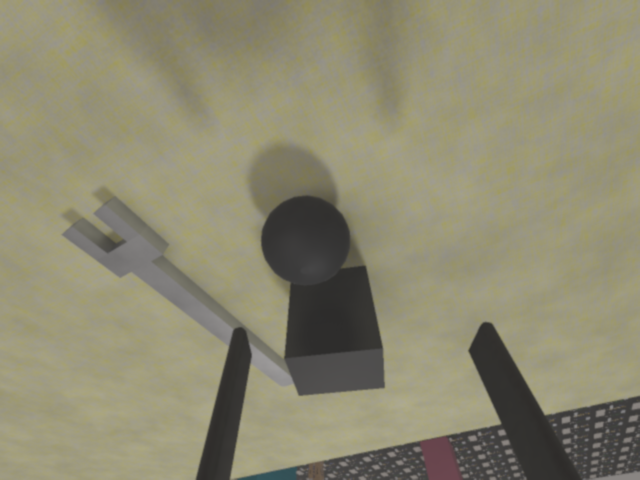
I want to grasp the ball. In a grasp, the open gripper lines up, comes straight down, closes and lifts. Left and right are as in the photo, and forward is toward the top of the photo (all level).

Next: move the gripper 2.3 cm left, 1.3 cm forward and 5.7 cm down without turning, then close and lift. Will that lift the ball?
No.

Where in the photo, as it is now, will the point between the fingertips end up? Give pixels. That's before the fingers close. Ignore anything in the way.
(307, 234)

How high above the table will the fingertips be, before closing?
4.1 cm

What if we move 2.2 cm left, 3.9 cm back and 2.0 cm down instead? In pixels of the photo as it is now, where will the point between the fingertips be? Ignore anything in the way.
(311, 350)

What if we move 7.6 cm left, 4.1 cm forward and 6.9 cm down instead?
(203, 176)

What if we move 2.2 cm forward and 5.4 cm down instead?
(351, 222)

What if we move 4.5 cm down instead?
(350, 266)

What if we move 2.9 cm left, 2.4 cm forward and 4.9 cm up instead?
(275, 452)

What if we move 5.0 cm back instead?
(353, 396)
